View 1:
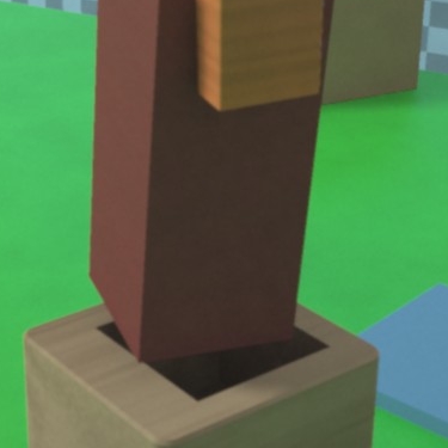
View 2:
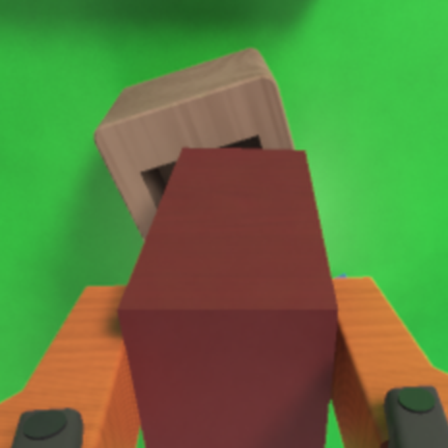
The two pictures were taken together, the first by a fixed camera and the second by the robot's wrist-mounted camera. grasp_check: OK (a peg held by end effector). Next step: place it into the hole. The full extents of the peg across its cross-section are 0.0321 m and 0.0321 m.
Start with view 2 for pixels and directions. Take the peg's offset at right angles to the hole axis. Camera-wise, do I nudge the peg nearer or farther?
farther

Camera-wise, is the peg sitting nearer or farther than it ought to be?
nearer

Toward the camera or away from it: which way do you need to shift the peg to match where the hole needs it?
Away

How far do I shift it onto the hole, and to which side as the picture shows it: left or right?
7.2 mm to the left

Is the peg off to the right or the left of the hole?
It's off to the right.

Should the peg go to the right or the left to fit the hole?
It should go to the left.

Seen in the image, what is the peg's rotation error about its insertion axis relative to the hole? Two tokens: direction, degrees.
clockwise 17

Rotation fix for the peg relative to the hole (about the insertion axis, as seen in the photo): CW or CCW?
CCW

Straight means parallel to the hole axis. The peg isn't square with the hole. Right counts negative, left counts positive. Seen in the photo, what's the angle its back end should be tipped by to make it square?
-5°

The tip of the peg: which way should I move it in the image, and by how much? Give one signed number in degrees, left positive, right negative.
5°

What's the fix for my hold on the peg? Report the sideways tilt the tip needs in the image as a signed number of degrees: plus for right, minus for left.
-5°
